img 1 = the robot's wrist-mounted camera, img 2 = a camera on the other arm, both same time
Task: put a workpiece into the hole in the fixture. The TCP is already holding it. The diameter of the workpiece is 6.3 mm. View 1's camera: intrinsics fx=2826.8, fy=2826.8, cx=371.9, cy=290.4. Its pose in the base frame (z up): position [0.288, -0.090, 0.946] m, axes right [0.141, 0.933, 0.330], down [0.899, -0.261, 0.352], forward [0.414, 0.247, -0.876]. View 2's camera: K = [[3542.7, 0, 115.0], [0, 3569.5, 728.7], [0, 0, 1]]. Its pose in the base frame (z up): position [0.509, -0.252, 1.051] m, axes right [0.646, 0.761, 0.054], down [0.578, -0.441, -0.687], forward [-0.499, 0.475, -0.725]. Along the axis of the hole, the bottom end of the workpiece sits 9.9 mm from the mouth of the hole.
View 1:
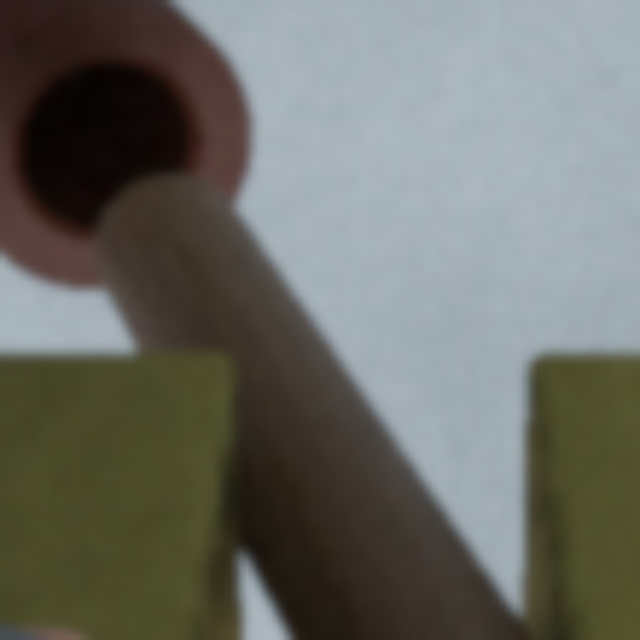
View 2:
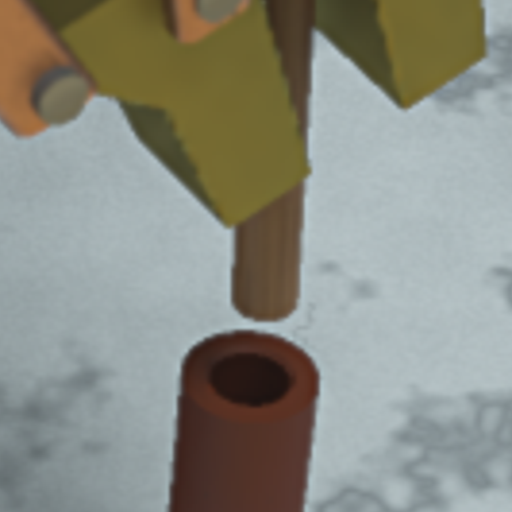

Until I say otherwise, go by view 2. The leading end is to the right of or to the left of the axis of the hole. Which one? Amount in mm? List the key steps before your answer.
Leading end at (264, 299), hole at (250, 376)
Gap along the axis ≈ 9.9 mm
Pushed straight in, it lands at (255, 382)
Its miss has a component of 6.2 px right
Scale that way ≈ 10.64 px/mm
Offset = 6.2 / 10.64 = 0.6 mm
Answer: right, 0.6 mm
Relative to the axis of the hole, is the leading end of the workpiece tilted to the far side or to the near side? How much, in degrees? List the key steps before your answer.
Leading end at (264, 299)
30 mm back along its center line: (277, 33)
If it were straight, that would be at (294, 26)
The difference has a component of 7.7 px to the near side
At about 6.91 px/mm, that's 7.7 / 6.91 = 1.1 mm
Its tail end leans asin(1.1 / 30) = 2° that way, so its leading end points to the far side
Answer: far side, 2°
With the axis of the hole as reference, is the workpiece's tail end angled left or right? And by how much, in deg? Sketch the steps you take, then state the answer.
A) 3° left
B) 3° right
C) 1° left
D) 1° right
Leading end at (264, 299)
30 mm back along its center line: (277, 33)
If it were straight, that would be at (294, 26)
The difference has a component of 16.4 px left
At about 11.68 px/mm, that's 16.4 / 11.68 = 1.4 mm
Its tail end leans asin(1.4 / 30) = 3° that way, so its leading end points right
Answer: A
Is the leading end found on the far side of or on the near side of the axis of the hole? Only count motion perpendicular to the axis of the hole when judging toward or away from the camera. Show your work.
View 2: leading end at (264, 299), hole at (250, 376)
View 1: leading end at (169, 247), hole at (108, 149)
Let g be the gap along the axis, d the offset away from view 2's camera, and s the offset to the right in view 2
s ≈ 0.6 mm
In view 2 it looks 7.0 mm out along the axis: 0.76 g + 0.65 d = 7.0
In view 1 it looks -0.5 mm across the axis (right is positive): 0.95 d + 0.31 s = -0.5
Solving: g = 9.8 mm, d = -0.7 mm
Answer: near side
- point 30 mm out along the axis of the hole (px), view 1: (325, 418)
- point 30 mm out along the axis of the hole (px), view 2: (278, 115)
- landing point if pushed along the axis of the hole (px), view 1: (108, 170)
